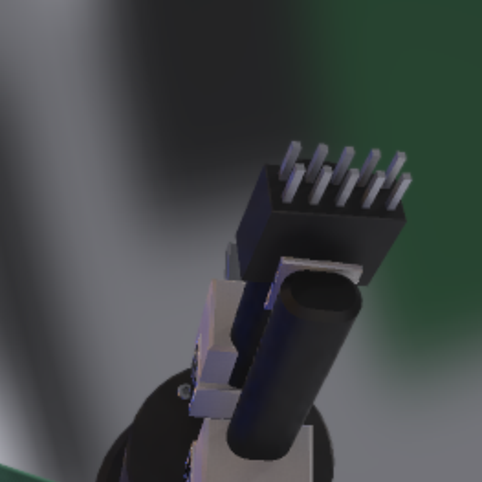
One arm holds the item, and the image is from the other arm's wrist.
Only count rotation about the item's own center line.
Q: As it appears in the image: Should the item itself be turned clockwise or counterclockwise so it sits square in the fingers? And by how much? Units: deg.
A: Clockwise, 7.2°

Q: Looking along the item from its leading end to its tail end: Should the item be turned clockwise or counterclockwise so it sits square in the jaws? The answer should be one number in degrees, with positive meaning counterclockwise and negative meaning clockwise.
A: -7.2

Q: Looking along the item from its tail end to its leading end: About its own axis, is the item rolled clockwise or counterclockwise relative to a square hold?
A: Clockwise
